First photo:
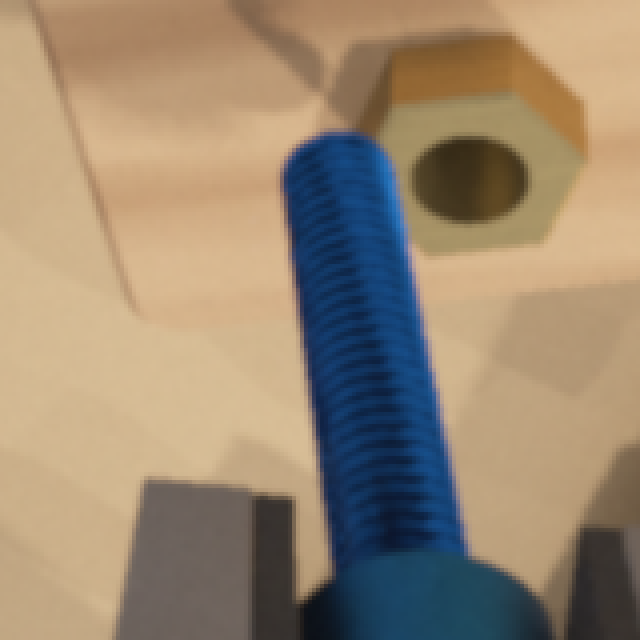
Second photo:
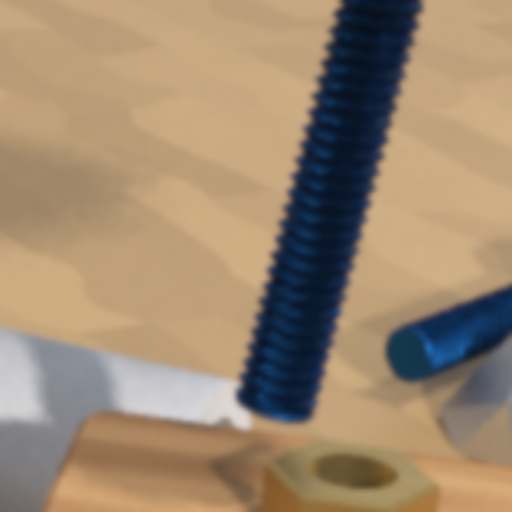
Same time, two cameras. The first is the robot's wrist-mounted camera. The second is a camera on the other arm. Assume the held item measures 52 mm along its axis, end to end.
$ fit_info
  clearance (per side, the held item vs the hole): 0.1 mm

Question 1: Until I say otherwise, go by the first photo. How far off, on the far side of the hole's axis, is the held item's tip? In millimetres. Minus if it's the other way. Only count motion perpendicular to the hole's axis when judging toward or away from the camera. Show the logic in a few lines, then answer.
The first photo: tip at [336, 174], hole at [469, 180]
The second photo: tip at [273, 408], hole at [353, 471]
Let g be the gap along the axis, d the offset away from the first photo's camera, and s the offset to the right in the first photo
s ≈ -9.0 mm
In the first photo it looks -0.6 mm out along the axis: 0.66 g + 0.75 d + 0.03 s = -0.6
In the second photo it looks 4.8 mm out along the axis: 0.92 g - 0.37 d - 0.08 s = 4.8
Solving: g = 3.1 mm, d = -3.2 mm
Answer: -3.2

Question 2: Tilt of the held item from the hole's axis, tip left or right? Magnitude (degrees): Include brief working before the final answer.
Tip at [336, 174]
30 mm back along its center line: [385, 473]
If it were straight, that would be at [326, 509]
The difference has a component of 59.2 px right
At about 17.13 px/mm, that's 59.2 / 17.13 = 3.5 mm
Its back end leans asin(3.5 / 30) = 7° that way, so its tip points left
Answer: left, 7°
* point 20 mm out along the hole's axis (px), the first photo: [476, 390]
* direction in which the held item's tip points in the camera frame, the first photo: [-0.01, -0.52, 0.85]
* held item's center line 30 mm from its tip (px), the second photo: [356, 94]
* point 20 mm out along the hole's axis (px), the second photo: [381, 263]
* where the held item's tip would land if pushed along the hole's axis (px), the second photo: [269, 439]
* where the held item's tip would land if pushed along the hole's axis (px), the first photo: [337, 144]

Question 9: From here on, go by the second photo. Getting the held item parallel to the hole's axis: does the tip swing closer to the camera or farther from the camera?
farther

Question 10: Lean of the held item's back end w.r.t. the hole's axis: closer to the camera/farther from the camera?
farther
